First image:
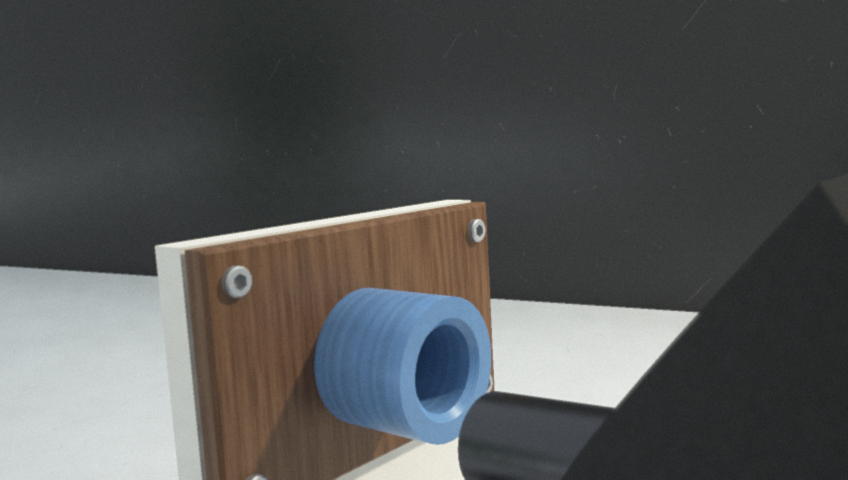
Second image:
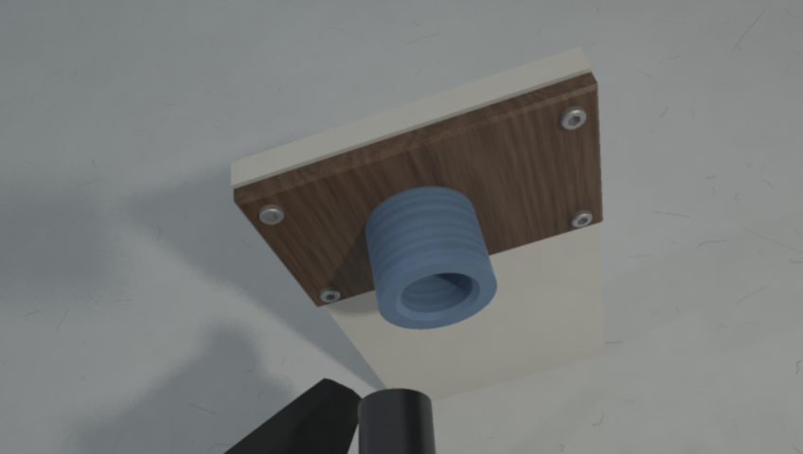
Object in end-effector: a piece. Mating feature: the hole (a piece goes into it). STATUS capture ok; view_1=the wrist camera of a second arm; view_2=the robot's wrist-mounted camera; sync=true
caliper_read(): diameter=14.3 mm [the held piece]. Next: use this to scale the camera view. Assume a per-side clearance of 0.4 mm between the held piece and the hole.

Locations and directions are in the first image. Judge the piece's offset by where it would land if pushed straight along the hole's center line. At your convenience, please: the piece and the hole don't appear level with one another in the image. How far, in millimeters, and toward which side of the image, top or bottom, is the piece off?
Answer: Toward the bottom, 9 mm

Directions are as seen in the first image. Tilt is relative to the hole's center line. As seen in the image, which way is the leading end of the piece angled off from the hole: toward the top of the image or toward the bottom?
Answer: bottom

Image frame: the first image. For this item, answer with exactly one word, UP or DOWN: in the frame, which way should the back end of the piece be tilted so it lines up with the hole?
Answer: DOWN

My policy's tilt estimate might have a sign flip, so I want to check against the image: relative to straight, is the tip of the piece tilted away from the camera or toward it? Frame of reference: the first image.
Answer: The tip is tilted away from the camera.

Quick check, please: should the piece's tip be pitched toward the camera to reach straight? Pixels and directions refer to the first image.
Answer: Yes

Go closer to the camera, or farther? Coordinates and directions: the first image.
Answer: Farther.

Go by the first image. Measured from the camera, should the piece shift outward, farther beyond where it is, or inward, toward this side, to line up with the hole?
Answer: Outward
